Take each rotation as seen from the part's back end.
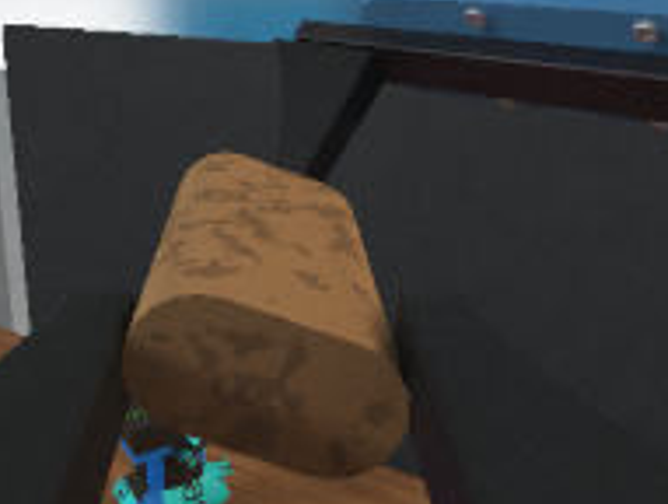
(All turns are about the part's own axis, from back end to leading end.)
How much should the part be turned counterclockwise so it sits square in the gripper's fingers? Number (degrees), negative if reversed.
19
